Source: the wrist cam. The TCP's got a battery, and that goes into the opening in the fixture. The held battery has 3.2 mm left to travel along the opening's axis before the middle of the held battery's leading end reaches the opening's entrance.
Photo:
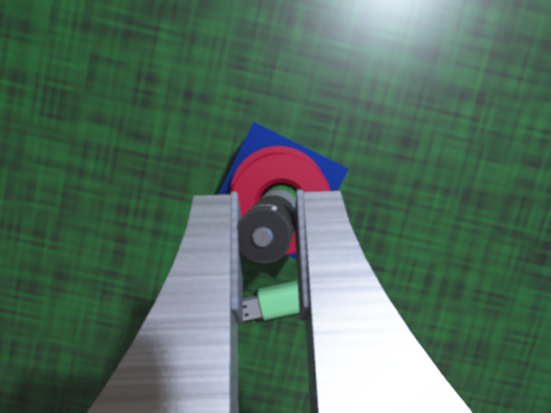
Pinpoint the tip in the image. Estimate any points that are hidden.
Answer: (281, 204)
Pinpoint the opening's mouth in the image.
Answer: (281, 205)
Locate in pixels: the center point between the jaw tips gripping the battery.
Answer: (267, 205)
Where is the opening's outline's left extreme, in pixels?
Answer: (258, 205)
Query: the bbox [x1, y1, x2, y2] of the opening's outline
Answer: [258, 182, 303, 227]
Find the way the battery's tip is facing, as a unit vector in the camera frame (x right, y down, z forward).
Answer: [0.10, -0.15, 0.98]
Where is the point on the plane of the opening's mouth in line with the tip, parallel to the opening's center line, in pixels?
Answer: (281, 203)
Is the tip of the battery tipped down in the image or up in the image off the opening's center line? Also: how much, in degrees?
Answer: 0.6 degrees up
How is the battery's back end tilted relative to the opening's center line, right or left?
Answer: Left
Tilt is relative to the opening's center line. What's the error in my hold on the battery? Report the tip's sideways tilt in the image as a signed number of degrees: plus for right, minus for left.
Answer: 6.3°
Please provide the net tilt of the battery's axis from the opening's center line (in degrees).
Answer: 6.3
